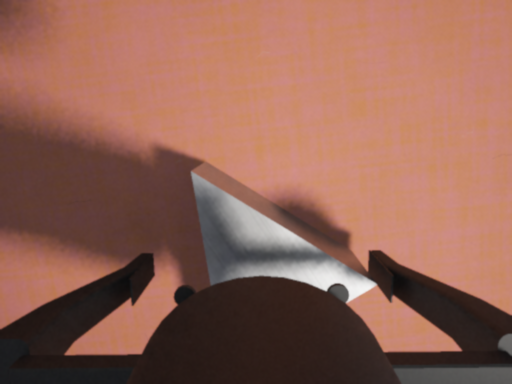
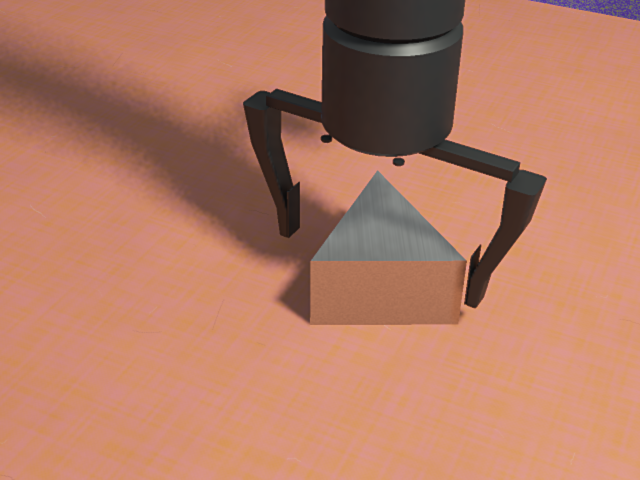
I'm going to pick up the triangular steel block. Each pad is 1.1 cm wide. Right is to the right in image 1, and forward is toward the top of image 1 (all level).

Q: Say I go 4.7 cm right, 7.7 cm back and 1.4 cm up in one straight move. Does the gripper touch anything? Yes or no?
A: No
